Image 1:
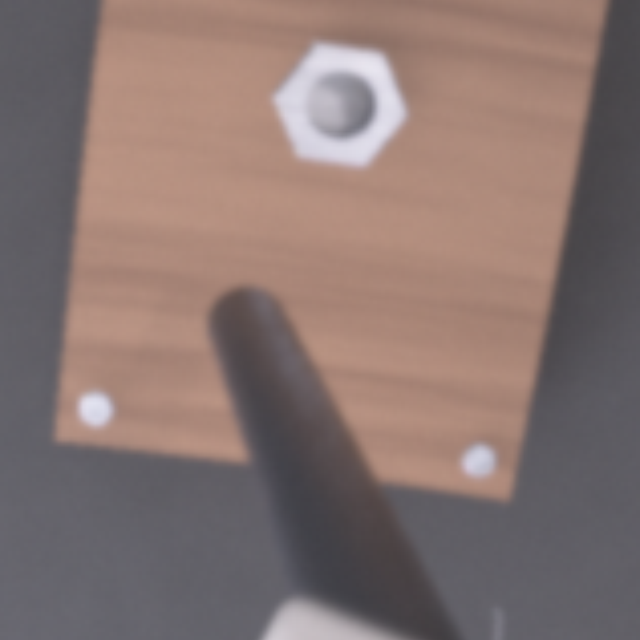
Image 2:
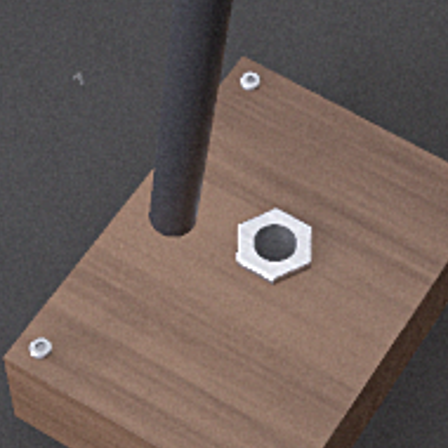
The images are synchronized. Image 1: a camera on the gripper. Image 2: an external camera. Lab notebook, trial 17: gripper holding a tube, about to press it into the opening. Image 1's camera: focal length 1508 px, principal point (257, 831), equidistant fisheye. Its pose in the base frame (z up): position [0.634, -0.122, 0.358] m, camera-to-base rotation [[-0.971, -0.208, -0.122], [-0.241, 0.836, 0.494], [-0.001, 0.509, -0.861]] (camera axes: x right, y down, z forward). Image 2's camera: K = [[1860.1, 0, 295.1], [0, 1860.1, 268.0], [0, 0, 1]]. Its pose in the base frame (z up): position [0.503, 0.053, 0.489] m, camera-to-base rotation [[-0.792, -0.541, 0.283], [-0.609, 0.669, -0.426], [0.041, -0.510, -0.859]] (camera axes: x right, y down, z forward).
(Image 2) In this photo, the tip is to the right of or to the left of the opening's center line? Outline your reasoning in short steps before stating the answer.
Tip at (173, 215), opening at (275, 242)
Gap along the axis ≈ 35.8 mm
Pushed straight in, it lands at (175, 308)
Its miss has a component of 98.2 px to the left
Scale that way ≈ 4.8 px/mm
Offset = 98.2 / 4.8 = 20.5 mm
So: Left
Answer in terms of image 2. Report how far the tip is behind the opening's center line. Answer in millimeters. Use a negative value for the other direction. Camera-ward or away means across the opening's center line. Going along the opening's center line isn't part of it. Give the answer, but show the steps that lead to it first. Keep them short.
Tip at (173, 215), opening at (275, 242)
Gap along the axis ≈ 35.8 mm
Pushed straight in, it lands at (175, 308)
Its miss has a component of 67.3 px toward the viewer
Scale that way ≈ 4.13 px/mm
Offset = 67.3 / 4.13 = 16.3 mm
So: -16.3
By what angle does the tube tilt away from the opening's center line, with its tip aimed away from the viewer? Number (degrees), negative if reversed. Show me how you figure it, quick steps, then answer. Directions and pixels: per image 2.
Tip at (173, 215)
50 mm back along its center line: (192, 78)
If it were straight, that would be at (168, 55)
The difference has a component of 21.4 px toward the viewer
At about 4.85 px/mm, that's 21.4 / 4.85 = 4.4 mm
Its back end leans asin(4.4 / 50) = 5° that way, so its tip points away from the viewer
So: 5
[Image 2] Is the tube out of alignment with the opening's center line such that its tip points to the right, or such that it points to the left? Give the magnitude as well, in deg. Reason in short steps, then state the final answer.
Tip at (173, 215)
50 mm back along its center line: (192, 78)
If it were straight, that would be at (168, 55)
The difference has a component of 24.6 px to the right
At about 6.03 px/mm, that's 24.6 / 6.03 = 4.1 mm
Its back end leans asin(4.1 / 50) = 5° that way, so its tip points to the left
So: Left, 5 deg
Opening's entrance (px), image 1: (341, 105)
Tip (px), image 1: (247, 324)
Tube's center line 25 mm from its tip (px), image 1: (273, 386)
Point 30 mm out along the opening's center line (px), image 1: (355, 118)
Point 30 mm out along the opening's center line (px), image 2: (279, 163)
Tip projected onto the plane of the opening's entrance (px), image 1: (248, 273)
